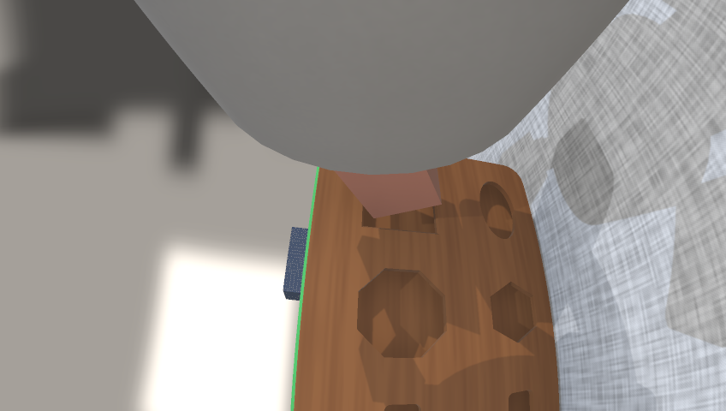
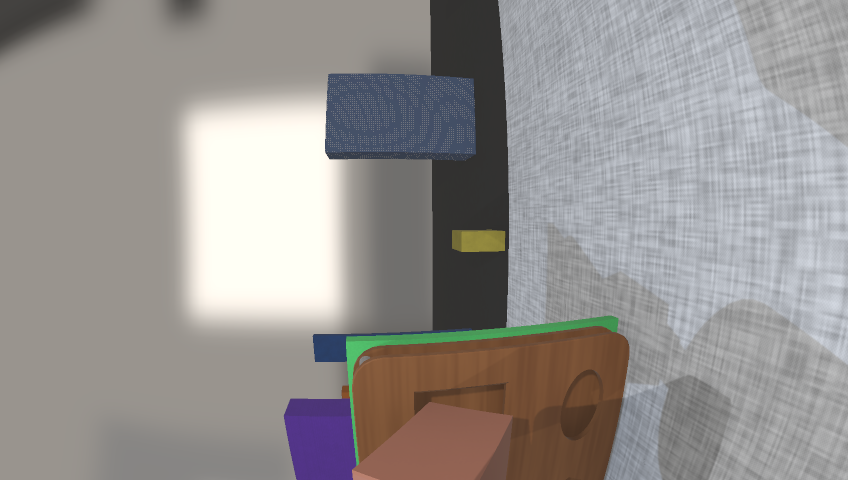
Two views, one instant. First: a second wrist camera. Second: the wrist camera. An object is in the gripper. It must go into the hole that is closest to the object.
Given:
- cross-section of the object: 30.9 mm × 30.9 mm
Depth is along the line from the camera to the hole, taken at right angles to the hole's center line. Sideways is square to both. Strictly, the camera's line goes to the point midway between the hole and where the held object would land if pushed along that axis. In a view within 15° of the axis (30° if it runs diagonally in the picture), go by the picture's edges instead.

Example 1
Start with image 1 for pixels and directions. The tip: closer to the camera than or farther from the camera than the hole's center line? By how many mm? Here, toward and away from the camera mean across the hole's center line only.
0 mm
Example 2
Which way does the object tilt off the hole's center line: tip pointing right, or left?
Right
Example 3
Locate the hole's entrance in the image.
(400, 196)
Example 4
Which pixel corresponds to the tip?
(406, 184)
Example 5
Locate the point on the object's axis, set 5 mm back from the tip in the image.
(402, 177)
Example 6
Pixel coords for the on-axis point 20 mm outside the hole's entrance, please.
(412, 172)
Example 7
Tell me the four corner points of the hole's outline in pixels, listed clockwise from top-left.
(366, 164), (431, 172), (437, 232), (363, 225)
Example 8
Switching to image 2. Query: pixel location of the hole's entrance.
(462, 428)
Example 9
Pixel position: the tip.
(468, 444)
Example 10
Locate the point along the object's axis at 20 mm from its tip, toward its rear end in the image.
(447, 473)
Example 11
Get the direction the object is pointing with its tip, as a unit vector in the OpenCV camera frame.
[0.43, -0.01, 0.90]
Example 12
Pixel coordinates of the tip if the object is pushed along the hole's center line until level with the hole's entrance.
(461, 429)
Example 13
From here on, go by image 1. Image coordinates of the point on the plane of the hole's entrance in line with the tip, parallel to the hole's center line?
(400, 197)
